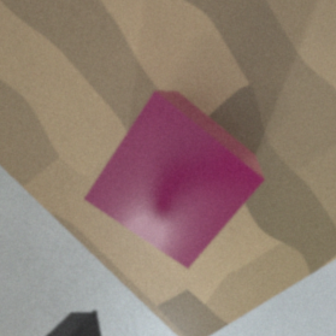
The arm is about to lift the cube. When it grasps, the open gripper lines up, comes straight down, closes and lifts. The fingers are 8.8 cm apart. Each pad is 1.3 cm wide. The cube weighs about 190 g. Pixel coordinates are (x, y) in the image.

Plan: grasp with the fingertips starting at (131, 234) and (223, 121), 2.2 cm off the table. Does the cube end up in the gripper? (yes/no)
yes
